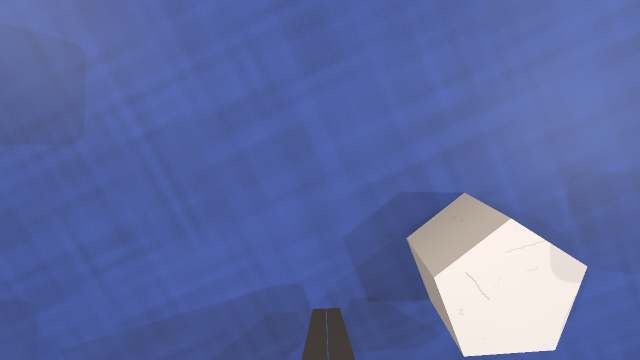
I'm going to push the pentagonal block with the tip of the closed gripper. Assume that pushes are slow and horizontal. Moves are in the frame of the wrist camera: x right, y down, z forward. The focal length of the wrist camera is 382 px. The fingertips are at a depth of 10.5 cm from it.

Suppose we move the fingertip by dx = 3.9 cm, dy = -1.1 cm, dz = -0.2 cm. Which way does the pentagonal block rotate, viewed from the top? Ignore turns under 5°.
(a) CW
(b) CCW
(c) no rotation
b
